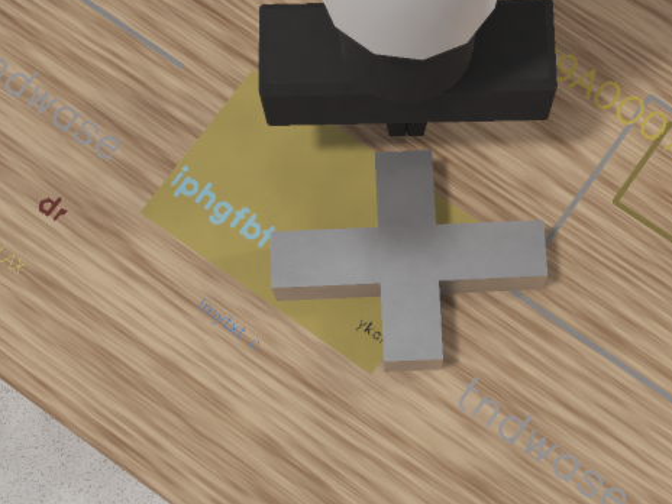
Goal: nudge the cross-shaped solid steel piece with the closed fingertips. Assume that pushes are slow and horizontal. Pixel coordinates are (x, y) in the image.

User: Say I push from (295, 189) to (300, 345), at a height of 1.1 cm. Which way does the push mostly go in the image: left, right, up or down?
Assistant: down

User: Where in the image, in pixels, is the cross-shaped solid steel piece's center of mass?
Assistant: (408, 261)

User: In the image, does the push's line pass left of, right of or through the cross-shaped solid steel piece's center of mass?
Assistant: Left of it

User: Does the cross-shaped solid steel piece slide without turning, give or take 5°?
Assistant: No.
